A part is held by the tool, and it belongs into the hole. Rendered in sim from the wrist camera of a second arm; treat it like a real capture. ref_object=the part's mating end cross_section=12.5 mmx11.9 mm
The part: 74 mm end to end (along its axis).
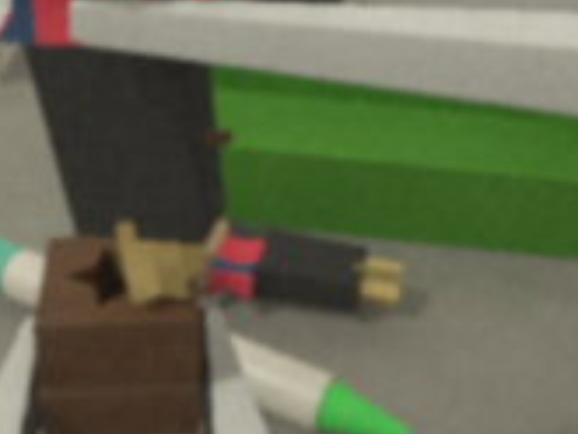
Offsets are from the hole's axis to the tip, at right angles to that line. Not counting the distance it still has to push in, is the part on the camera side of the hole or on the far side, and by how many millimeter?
On the camera side, 5.4 mm.
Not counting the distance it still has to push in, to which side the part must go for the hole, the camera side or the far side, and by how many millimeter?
To the far side, 5.4 mm.
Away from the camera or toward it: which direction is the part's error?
Toward the camera.
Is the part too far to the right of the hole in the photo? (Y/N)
Y
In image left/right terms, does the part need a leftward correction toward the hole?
Yes
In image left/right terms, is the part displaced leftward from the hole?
No
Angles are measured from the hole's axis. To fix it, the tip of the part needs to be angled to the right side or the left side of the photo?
It needs to be angled to the left side.
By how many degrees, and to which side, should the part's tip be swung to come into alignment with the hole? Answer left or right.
8 degrees, left
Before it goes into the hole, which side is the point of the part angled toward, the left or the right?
It's angled toward the right.
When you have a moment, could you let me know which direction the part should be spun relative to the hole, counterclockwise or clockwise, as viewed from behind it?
Counterclockwise
